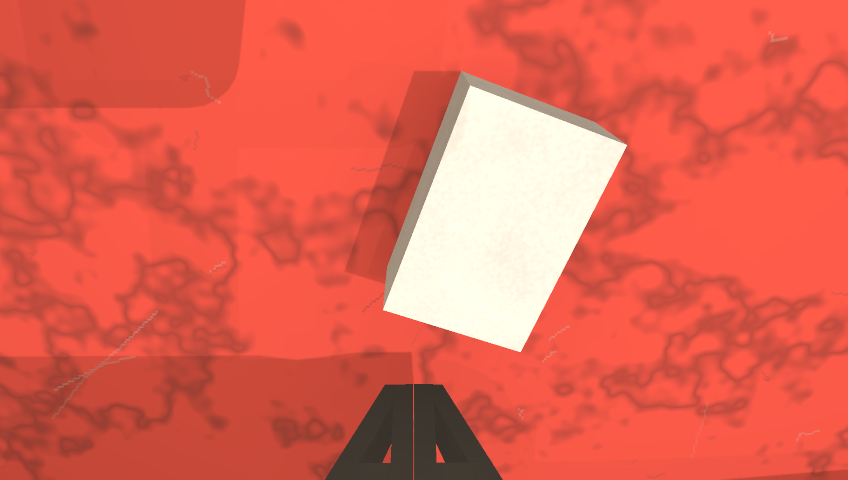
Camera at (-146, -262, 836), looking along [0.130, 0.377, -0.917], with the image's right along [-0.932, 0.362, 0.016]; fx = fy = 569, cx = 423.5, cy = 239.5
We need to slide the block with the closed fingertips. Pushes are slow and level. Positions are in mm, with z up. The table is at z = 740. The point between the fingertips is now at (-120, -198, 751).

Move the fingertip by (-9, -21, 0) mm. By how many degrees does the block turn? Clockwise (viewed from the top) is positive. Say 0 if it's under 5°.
7
